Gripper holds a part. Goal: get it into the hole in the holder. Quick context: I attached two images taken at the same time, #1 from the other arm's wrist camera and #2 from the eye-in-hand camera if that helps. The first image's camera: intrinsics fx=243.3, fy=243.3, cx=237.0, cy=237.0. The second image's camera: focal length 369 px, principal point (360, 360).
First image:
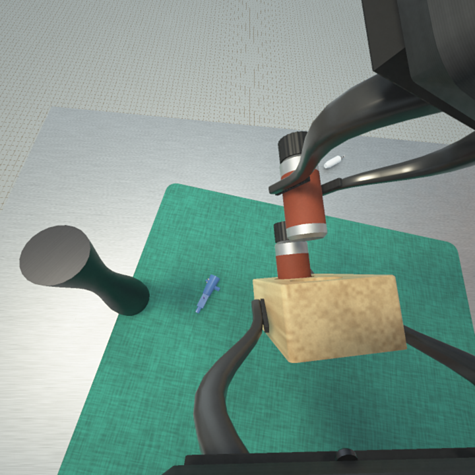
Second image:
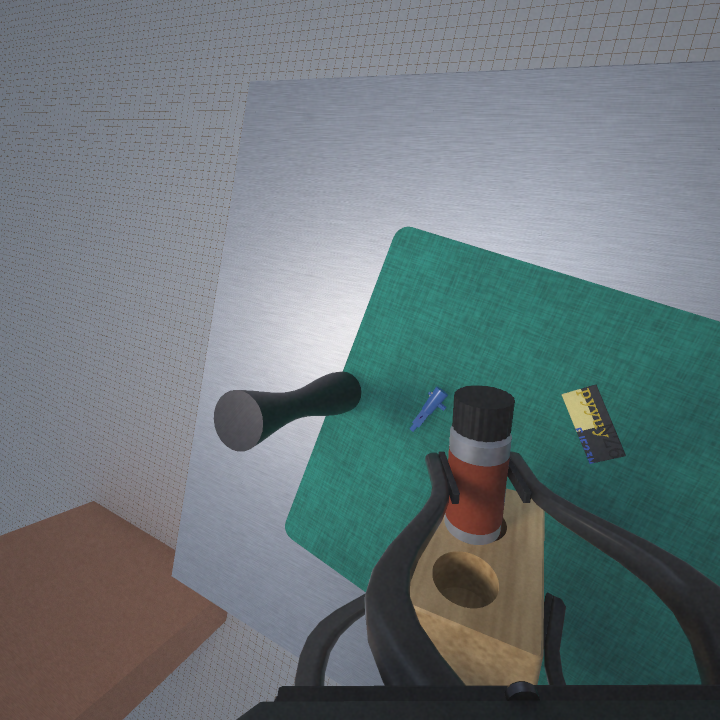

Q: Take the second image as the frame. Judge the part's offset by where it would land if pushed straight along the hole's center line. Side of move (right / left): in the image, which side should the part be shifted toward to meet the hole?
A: Left
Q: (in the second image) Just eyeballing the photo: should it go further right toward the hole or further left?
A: It should go further left.
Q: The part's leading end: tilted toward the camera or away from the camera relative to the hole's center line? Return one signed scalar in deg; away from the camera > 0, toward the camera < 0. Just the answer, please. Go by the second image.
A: -0.1
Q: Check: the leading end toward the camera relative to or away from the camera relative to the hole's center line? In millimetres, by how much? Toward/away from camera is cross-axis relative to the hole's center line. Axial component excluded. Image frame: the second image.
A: Away, 5 mm
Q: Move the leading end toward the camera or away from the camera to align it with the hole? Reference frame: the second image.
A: Toward
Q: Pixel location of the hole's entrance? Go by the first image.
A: (315, 279)
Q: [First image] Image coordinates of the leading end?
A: (307, 239)
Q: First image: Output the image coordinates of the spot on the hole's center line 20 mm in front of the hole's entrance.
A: (310, 240)
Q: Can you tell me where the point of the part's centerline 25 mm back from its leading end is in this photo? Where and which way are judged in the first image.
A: (301, 194)
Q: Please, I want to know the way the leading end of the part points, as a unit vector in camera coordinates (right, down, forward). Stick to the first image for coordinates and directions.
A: [0.08, 0.99, -0.13]
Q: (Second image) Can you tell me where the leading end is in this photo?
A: (471, 527)
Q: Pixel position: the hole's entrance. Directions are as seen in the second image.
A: (464, 577)
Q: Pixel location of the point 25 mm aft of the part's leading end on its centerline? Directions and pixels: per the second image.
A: (476, 474)
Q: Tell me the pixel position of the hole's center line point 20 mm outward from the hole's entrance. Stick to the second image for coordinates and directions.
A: (468, 538)
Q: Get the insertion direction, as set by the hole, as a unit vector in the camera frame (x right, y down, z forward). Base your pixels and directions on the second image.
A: [0.02, 0.95, 0.32]
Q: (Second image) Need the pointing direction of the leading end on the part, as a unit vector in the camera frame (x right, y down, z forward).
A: [0.02, 0.95, 0.32]
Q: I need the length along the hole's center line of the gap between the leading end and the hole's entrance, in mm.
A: 21 mm
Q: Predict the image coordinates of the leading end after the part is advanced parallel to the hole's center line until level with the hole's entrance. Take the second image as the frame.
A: (467, 568)
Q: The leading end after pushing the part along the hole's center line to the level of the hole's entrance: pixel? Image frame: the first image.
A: (312, 278)
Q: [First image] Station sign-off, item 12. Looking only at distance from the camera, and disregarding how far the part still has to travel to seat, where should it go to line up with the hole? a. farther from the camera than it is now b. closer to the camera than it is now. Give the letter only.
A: b
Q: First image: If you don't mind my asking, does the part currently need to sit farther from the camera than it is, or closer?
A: closer
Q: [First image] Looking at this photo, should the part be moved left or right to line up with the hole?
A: It should be moved right.
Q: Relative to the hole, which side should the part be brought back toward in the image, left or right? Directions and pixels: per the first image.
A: Right
